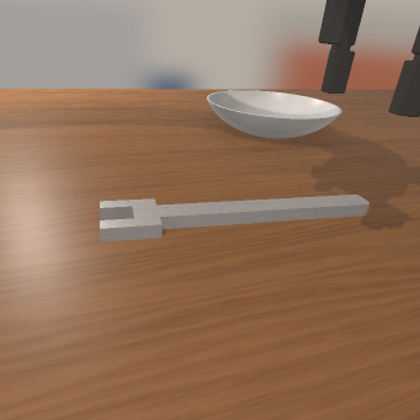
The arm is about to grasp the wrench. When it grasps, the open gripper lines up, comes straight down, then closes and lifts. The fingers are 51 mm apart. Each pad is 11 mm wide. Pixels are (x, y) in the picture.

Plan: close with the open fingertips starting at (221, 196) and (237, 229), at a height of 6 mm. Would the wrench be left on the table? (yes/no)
no
